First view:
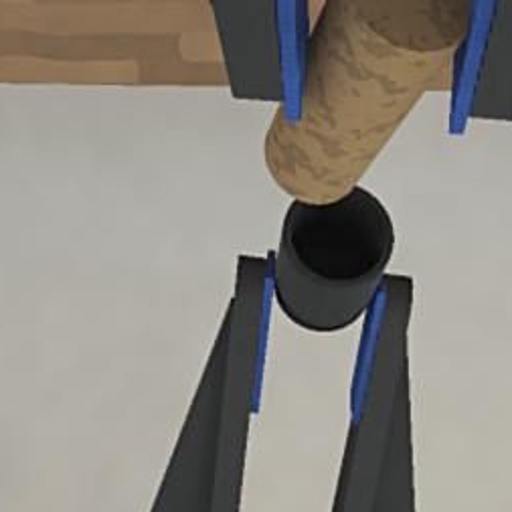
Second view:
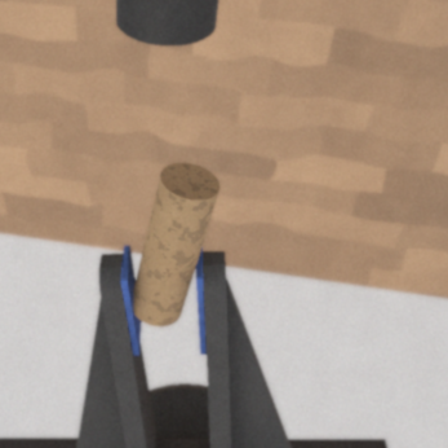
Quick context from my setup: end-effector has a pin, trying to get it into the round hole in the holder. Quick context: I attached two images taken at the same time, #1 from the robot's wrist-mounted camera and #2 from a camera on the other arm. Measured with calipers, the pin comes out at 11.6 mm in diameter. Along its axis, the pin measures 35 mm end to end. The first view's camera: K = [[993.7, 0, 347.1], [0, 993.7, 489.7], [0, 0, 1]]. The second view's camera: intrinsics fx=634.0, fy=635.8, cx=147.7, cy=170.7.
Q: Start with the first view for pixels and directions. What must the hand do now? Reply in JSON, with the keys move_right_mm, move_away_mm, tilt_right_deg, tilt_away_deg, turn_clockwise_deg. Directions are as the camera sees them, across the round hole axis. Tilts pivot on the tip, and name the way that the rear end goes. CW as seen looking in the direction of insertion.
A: {"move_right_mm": 5.8, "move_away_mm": 4.3, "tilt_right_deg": -8, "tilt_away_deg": 1, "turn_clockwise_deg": 0}
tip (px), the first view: (314, 154)
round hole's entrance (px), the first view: (338, 234)
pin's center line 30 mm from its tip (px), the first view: (394, 16)
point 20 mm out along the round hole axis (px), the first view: (358, 173)
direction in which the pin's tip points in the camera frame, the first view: [-0.26, 0.07, 0.96]
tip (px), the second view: (190, 180)
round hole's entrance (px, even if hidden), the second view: (165, 23)
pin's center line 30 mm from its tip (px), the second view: (160, 289)
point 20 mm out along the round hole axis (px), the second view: (159, 124)
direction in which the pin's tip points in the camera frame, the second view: [0.17, -0.80, -0.58]
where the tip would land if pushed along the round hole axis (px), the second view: (205, 35)
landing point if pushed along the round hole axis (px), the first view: (293, 250)
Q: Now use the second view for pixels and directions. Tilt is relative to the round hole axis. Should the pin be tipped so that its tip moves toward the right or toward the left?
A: Its tip should move toward the left.
